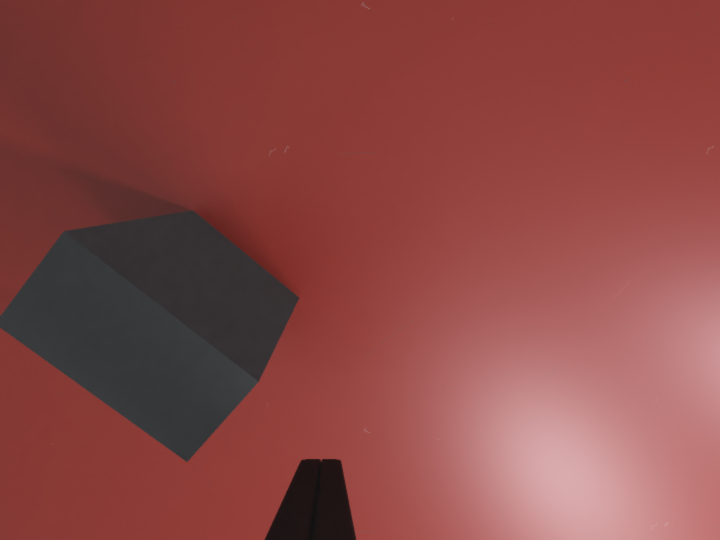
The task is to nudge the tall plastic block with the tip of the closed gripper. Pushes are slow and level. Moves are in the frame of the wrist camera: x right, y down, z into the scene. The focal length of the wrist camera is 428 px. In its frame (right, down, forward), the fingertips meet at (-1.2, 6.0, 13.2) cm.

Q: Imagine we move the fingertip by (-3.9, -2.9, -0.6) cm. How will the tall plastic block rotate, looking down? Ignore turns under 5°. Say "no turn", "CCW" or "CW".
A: CW

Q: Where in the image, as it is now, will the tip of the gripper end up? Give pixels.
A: (187, 377)

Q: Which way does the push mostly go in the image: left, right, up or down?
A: left

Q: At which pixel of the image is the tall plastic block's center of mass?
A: (190, 307)

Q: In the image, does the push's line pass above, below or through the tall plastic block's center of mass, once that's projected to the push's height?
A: Below it
